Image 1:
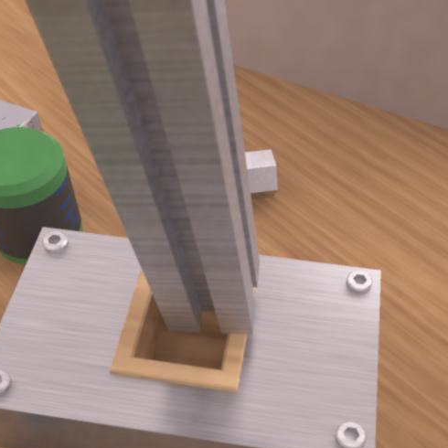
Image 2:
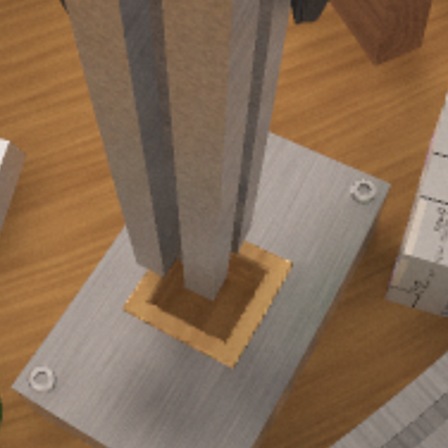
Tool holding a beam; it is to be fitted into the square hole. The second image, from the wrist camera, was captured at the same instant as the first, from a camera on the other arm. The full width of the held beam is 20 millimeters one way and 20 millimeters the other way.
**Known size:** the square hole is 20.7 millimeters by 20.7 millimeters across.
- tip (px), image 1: (215, 295)
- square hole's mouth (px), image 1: (185, 325)
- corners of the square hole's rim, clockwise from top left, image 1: (153, 286), (234, 297), (220, 368), (133, 356)
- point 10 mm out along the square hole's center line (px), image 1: (183, 301)
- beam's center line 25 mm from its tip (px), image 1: (198, 232)
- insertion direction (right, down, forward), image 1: [-0.01, 0.55, 0.83]
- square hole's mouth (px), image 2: (208, 285)
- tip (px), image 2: (194, 246)
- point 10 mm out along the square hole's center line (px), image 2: (207, 270)
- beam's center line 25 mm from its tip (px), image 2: (193, 215)
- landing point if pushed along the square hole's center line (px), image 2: (195, 253)
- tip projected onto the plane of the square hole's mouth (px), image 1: (215, 305)
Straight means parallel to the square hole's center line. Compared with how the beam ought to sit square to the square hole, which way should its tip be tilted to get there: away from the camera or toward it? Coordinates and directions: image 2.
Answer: Toward it
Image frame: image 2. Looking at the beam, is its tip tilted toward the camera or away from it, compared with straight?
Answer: away
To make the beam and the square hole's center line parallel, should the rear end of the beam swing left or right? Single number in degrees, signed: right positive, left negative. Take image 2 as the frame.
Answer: -1.4
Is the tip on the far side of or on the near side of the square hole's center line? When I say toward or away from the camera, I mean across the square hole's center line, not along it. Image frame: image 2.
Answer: far side
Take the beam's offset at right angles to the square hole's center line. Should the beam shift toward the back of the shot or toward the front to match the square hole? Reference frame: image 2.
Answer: Toward the front
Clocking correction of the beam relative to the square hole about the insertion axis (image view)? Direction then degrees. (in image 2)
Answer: CW 3.0 deg
